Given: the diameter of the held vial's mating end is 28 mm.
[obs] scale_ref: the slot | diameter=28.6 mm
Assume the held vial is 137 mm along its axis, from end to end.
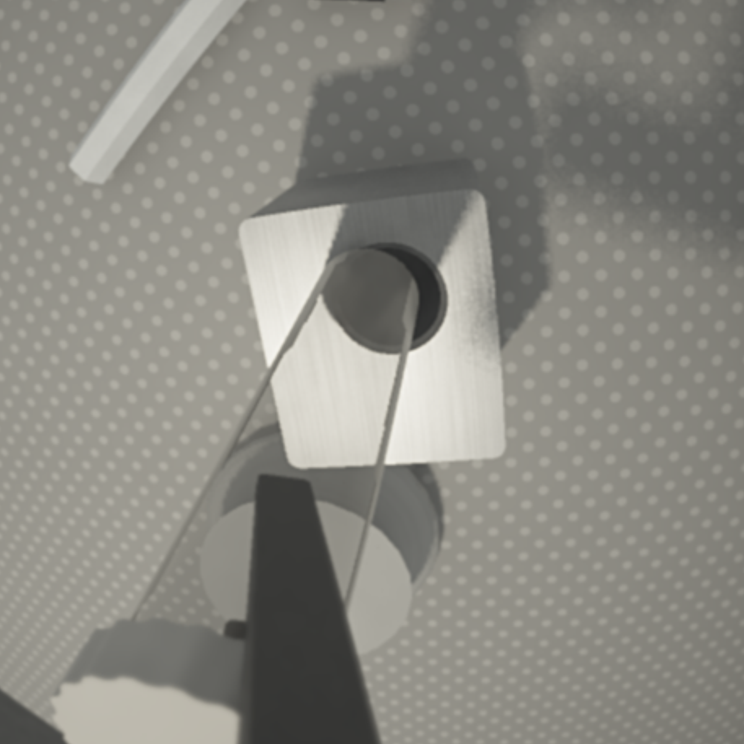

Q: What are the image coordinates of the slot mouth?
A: x=389, y=300

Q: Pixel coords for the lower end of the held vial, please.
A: x=367, y=295

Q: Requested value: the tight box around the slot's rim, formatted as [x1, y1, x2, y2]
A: [338, 249, 441, 348]

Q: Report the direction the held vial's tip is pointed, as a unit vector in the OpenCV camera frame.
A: [0.30, -0.52, 0.80]

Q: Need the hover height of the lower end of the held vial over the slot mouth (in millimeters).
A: 2.3

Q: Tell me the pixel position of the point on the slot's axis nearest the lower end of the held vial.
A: x=388, y=302

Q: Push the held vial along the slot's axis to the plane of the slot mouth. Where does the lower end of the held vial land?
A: x=368, y=293

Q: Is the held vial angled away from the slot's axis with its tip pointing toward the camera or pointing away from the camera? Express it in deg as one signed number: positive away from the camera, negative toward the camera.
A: -6

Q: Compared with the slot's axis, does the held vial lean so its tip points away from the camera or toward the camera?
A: toward
